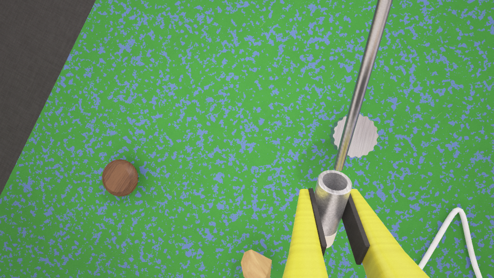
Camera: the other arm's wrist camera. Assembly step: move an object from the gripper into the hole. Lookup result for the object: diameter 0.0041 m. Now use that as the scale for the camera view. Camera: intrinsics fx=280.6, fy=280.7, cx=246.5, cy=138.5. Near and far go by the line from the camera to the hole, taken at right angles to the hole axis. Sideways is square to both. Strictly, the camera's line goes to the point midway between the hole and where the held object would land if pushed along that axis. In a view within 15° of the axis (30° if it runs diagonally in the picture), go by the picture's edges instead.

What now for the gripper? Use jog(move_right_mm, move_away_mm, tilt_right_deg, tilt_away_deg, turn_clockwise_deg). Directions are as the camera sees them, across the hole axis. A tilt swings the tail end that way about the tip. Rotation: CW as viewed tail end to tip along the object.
jog(0.1, -1.5, 0, -1, 0)
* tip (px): (338, 167)
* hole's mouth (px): (334, 181)
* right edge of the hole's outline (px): (347, 185)
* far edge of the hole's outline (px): (337, 173)
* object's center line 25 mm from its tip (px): (351, 119)
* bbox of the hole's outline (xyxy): [322, 172, 347, 190]
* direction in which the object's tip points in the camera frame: [0.00, 0.79, 0.61]
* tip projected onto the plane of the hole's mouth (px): (335, 179)
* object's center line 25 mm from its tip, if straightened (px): (351, 119)
